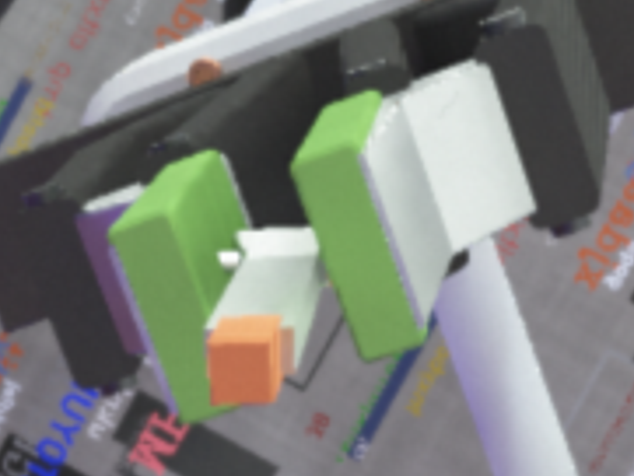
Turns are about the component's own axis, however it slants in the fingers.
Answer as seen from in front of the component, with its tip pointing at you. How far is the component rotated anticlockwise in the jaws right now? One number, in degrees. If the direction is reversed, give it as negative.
-17.4
